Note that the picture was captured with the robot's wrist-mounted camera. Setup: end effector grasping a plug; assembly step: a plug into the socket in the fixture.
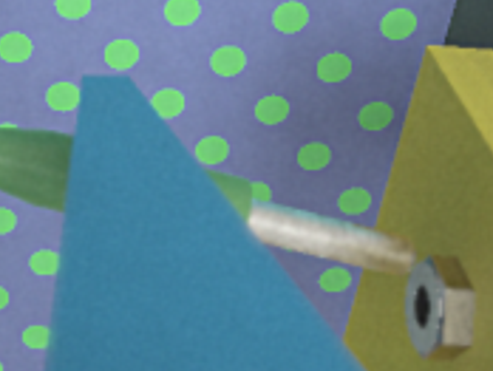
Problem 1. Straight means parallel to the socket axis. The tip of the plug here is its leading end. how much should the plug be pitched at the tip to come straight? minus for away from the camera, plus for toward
+5.5°
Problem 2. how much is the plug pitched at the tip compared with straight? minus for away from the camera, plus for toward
-5.5°
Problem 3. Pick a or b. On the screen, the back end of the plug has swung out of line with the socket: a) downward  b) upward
b
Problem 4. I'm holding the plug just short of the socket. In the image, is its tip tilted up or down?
Down
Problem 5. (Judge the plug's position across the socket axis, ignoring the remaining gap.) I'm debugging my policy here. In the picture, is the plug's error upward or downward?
Upward
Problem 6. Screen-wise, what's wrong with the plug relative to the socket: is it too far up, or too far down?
It's too far up on the screen.
